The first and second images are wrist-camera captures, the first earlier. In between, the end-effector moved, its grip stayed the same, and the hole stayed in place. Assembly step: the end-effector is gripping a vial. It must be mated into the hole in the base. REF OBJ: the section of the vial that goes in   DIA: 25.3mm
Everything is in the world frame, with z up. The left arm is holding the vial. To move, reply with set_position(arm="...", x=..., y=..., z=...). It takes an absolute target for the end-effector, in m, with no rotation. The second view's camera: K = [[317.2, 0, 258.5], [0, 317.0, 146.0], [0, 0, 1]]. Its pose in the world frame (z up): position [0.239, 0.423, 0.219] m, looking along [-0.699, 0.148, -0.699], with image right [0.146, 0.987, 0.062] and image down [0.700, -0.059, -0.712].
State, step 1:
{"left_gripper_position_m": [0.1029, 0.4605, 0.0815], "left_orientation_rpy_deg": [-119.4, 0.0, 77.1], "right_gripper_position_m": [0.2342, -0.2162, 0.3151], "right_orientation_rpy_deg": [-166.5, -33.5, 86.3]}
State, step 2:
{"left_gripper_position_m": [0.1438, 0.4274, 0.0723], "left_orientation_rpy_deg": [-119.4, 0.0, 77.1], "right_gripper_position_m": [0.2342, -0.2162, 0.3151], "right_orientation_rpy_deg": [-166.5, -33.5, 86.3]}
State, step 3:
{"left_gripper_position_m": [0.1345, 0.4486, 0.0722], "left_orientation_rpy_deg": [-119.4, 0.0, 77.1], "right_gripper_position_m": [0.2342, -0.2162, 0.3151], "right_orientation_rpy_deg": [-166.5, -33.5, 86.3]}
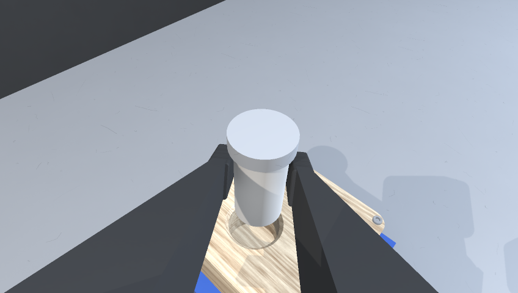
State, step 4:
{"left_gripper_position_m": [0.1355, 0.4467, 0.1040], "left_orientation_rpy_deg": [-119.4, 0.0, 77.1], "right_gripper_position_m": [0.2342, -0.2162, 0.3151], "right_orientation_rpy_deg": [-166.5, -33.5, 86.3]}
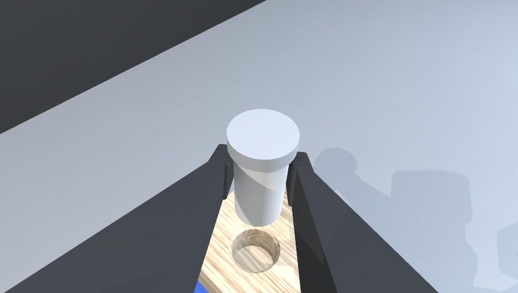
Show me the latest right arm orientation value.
[-166.5, -33.5, 86.3]

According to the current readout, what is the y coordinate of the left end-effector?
0.4467
